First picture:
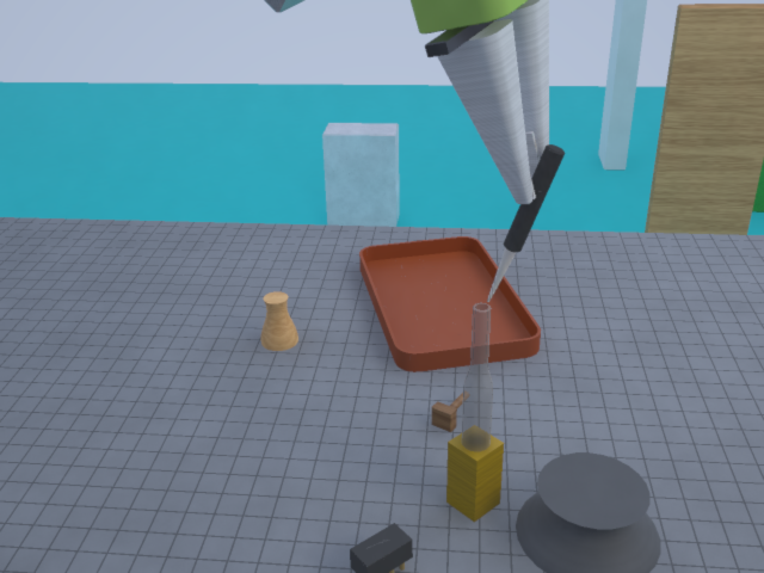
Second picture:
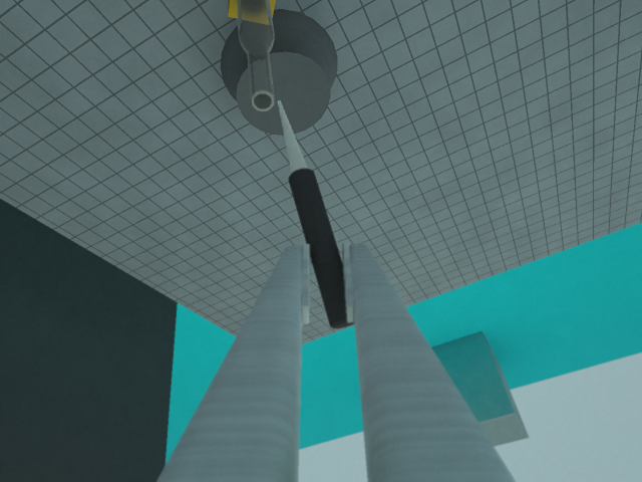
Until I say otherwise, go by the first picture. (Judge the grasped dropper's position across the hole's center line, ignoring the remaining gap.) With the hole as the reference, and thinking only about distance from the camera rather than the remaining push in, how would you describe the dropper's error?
Further from the camera than the target

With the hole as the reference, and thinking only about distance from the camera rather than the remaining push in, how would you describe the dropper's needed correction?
Closer to the camera

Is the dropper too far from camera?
Yes

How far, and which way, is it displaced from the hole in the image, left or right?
3.4 mm right

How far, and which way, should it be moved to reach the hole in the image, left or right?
3.4 mm left

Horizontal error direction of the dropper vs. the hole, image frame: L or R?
R

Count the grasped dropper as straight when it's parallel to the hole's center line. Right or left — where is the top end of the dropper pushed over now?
It is pushed over to the right.

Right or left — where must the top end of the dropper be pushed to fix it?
It must be pushed to the left.
